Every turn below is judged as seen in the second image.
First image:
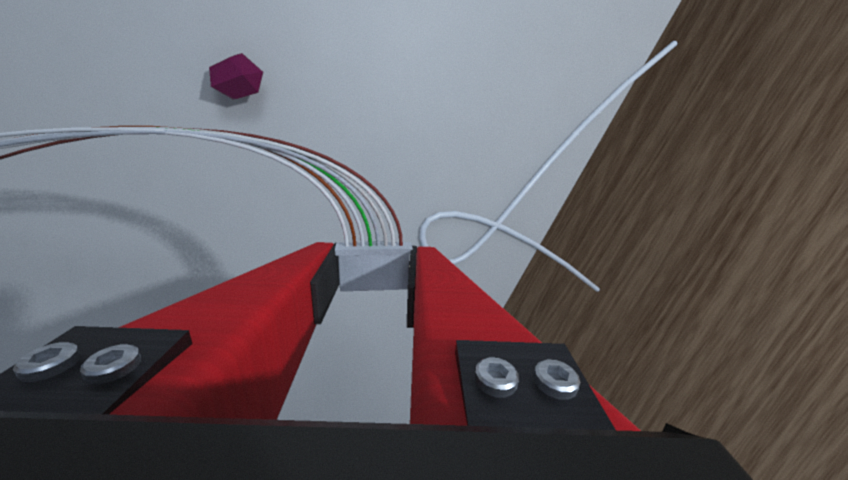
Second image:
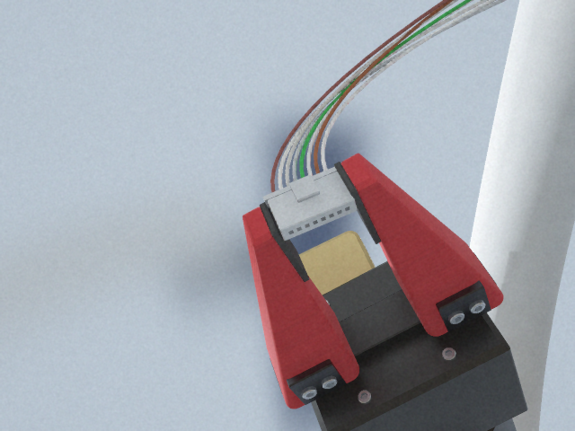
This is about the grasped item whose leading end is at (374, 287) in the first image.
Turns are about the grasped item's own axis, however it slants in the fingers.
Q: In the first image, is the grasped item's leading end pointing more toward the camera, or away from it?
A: away

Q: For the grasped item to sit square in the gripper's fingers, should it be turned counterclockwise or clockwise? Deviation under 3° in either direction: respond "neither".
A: counterclockwise
